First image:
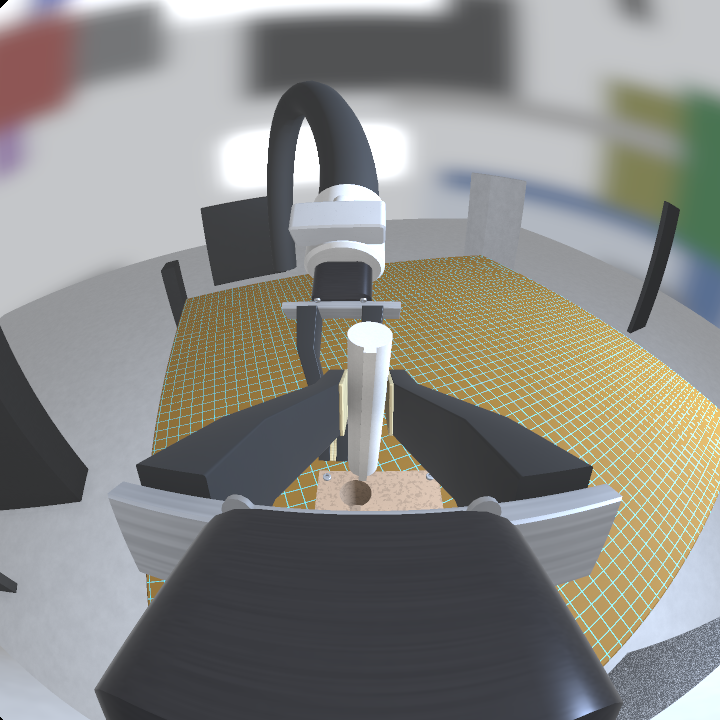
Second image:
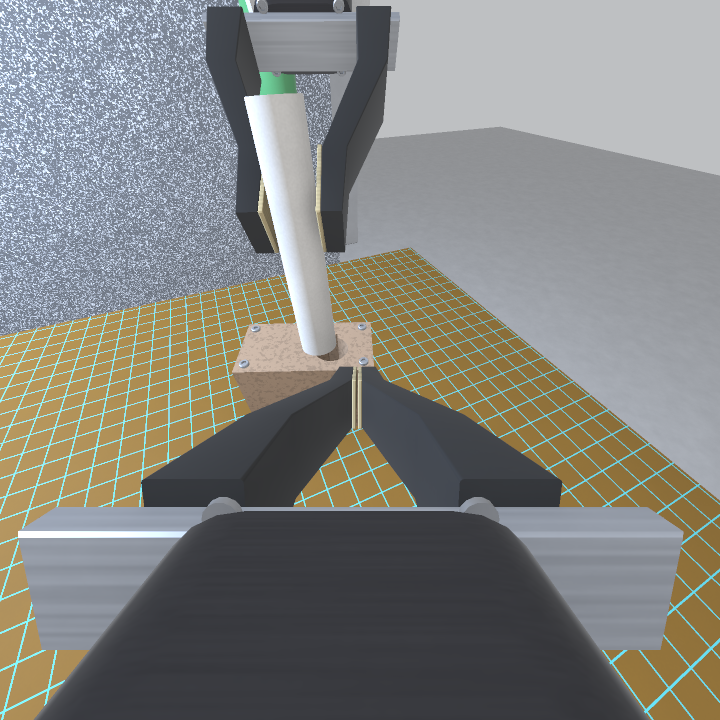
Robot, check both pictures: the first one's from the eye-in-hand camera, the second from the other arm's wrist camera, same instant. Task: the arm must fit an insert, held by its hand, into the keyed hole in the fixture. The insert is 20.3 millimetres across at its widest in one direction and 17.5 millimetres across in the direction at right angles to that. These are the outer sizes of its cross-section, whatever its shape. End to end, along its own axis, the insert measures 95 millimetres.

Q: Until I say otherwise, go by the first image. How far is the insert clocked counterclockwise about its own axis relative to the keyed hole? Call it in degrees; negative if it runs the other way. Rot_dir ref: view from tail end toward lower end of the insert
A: 0.0
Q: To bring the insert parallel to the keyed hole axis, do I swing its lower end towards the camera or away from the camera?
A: Towards
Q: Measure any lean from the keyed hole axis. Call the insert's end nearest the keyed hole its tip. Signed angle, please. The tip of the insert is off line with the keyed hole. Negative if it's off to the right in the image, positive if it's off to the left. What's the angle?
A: 2.2°
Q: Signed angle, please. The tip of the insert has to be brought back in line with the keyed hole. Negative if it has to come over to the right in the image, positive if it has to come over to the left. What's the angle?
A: -2.2°
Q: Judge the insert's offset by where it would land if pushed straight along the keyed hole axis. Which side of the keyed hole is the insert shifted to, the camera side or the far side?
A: The far side, 11.6 mm.
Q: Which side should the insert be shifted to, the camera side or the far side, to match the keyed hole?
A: The camera side, 11.6 mm.
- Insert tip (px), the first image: (362, 464)
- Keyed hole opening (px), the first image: (355, 493)
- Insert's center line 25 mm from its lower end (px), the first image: (364, 440)
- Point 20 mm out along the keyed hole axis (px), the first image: (354, 475)
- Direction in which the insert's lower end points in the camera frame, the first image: [-0.04, 0.76, 0.65]
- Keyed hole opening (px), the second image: (331, 348)
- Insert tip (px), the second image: (319, 344)
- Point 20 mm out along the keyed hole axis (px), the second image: (328, 321)
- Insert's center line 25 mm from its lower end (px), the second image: (311, 301)
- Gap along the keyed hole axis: 14.7 mm
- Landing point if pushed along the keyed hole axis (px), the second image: (322, 363)
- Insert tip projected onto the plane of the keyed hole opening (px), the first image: (363, 477)
